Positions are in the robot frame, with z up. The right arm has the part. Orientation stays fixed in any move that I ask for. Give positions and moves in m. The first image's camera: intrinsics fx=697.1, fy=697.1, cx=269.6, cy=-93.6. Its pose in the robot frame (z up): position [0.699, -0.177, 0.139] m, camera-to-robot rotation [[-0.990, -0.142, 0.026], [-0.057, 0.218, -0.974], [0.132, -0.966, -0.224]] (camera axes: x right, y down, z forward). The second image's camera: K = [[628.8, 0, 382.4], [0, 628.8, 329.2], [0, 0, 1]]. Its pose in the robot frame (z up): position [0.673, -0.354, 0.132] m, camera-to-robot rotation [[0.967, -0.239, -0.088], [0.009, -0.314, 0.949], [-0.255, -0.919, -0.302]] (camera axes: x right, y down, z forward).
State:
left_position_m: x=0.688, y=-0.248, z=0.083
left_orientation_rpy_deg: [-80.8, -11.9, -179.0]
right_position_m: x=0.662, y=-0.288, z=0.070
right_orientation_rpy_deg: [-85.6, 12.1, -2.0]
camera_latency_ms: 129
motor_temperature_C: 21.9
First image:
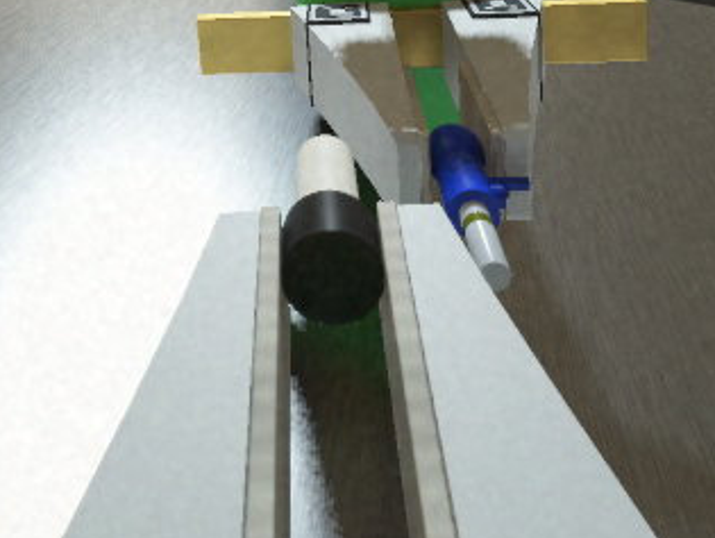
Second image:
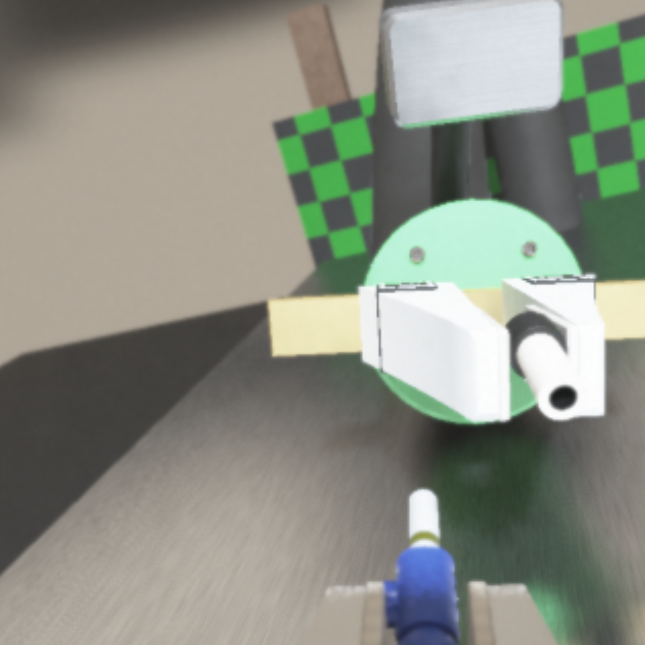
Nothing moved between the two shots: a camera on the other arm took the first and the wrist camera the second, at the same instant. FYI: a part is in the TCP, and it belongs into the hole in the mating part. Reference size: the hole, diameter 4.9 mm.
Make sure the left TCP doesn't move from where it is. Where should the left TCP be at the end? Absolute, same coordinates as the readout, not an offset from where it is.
x=0.688, y=-0.248, z=0.083
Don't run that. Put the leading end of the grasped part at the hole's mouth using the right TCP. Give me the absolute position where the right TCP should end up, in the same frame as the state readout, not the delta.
x=0.688, y=-0.289, z=0.083
